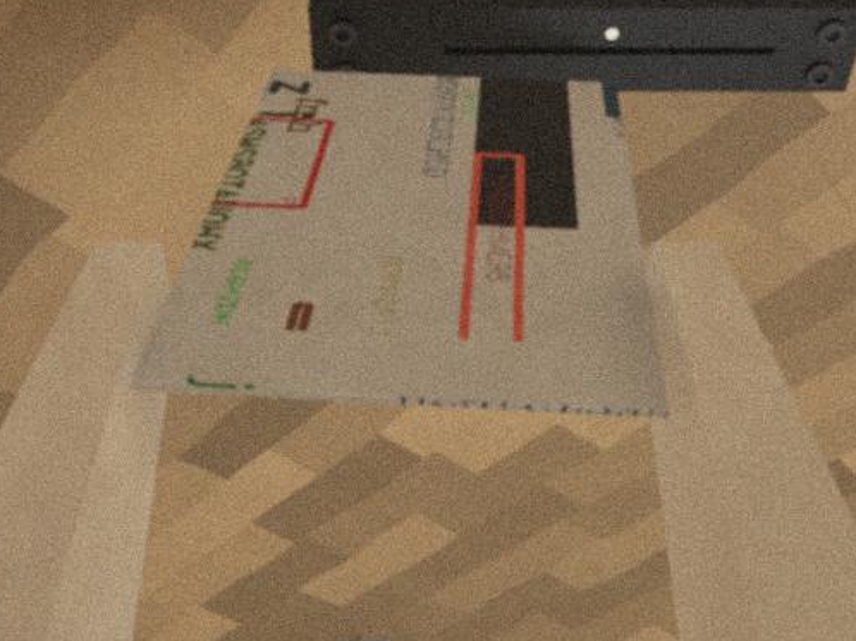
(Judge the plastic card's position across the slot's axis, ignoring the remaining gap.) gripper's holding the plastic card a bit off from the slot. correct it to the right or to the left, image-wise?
to the right
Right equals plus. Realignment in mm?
27 mm
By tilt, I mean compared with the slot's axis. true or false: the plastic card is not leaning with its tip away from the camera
false
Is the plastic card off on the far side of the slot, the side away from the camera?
No
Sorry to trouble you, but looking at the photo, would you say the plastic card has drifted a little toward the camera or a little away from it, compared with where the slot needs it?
toward
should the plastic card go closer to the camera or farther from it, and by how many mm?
farther from the camera, 6 mm
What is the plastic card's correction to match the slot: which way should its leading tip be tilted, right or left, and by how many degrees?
Left, 2 degrees
